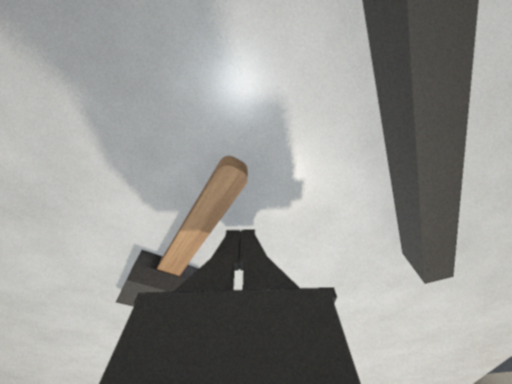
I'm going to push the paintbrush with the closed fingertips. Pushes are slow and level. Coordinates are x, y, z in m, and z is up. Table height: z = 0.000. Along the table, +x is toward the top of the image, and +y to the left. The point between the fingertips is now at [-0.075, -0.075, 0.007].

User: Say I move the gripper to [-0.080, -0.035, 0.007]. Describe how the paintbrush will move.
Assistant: It slides, and turns counterclockwise by about 15° (seen from above).
